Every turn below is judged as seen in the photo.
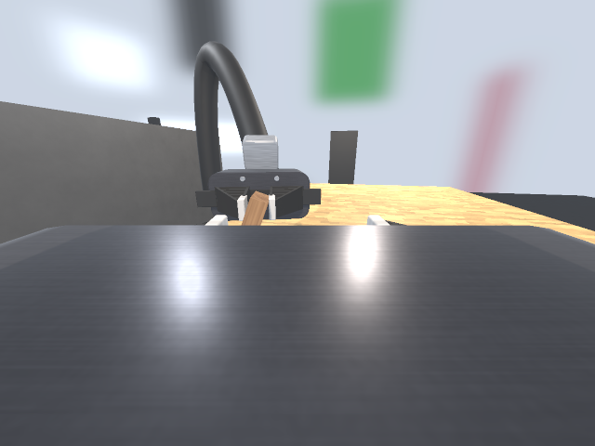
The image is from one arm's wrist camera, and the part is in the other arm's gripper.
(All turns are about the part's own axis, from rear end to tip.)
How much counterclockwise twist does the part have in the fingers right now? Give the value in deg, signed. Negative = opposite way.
-21
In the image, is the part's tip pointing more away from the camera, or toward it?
toward
